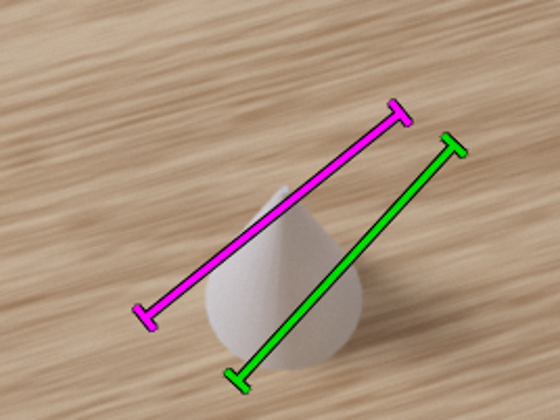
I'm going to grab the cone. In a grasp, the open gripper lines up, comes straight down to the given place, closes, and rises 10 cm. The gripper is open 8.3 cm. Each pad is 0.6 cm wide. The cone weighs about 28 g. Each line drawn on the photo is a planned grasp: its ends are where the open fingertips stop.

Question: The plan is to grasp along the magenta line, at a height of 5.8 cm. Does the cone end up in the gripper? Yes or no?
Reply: Yes
